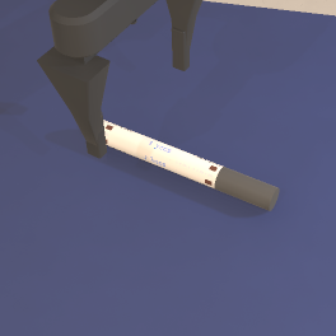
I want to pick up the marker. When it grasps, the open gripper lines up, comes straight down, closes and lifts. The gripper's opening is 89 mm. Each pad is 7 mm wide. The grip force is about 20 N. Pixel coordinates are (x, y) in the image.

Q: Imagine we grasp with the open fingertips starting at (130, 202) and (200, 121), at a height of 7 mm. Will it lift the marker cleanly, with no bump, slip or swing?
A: Yes
